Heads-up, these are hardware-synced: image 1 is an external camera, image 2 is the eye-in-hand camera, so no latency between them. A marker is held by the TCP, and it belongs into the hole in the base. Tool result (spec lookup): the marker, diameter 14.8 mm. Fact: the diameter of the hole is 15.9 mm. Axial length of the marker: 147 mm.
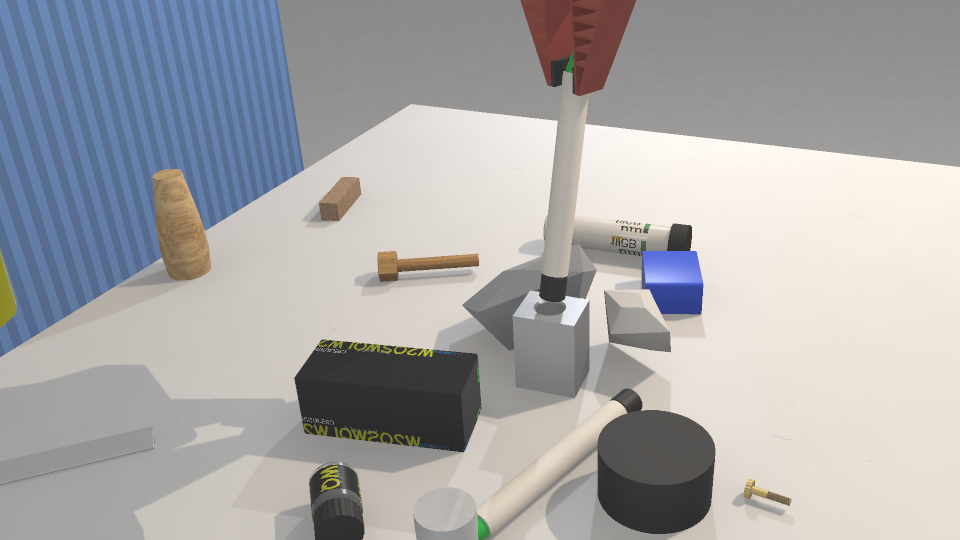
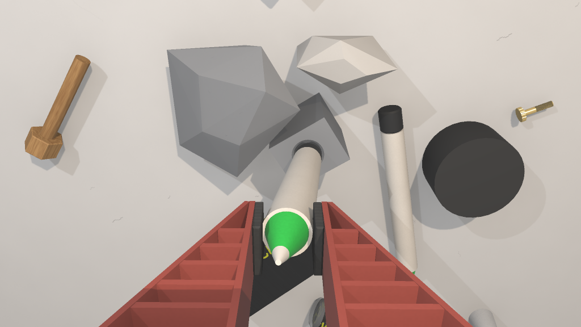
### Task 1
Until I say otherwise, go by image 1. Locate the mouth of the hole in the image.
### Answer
(549, 307)
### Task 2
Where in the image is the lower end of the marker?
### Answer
(552, 298)
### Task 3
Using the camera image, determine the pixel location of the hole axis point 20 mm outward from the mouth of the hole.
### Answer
(549, 276)
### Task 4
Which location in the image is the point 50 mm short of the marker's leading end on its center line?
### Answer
(561, 212)
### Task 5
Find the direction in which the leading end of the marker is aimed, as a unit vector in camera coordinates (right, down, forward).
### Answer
[-0.08, 0.96, 0.28]
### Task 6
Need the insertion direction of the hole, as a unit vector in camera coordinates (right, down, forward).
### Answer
[0.06, 0.88, 0.48]
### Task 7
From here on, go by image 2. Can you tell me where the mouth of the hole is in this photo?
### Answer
(307, 154)
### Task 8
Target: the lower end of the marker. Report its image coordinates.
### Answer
(308, 156)
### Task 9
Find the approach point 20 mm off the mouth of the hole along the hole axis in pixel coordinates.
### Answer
(309, 170)
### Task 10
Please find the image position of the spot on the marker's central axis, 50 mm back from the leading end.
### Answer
(302, 175)
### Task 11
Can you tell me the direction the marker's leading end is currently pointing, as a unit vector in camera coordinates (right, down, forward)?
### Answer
[0.09, -0.19, 0.98]
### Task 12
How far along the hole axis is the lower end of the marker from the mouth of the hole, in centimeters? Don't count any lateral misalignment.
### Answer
0.52 cm
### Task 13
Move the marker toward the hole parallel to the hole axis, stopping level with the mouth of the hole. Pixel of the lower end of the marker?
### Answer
(308, 152)
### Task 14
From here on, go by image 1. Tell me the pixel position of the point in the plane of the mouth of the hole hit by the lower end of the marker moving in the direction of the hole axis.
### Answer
(552, 306)
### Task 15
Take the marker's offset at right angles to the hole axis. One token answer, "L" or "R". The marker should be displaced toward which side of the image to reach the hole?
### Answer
L
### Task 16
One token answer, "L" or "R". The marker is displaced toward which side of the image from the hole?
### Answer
R
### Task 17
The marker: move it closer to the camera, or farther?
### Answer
Closer
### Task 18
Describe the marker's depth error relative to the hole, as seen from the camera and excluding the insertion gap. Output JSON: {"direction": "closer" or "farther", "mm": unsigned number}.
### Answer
{"direction": "farther", "mm": 0.9}
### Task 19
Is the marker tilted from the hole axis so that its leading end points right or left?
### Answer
left
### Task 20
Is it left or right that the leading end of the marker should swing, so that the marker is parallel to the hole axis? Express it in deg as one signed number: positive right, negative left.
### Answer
7
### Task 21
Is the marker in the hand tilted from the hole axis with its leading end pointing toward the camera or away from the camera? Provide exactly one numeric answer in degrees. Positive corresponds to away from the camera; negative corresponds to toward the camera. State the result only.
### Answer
-13
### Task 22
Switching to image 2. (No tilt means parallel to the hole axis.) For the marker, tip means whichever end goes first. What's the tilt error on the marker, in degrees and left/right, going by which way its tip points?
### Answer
4° right
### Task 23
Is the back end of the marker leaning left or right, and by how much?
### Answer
Left, 4°
